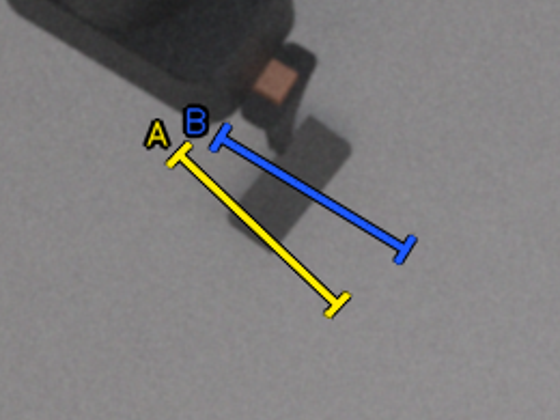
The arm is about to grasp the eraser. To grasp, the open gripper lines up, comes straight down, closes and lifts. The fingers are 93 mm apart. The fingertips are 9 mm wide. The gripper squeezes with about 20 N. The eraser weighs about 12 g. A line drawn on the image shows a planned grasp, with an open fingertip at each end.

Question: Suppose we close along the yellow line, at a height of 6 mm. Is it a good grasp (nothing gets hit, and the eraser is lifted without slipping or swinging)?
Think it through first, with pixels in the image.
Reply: Open fingertips: [179, 154] and [337, 304]
Way in: clear.
The fingers overlap it by 6 mm from their tips.
Width at the pads: 22 mm
Once gripped, the pads press on it head-on.
Weight: about 12 g
Center of mass: [290, 184], 24 mm horizontally from the middle of where it's gripped
The pads can hold that.
Answer: Yes
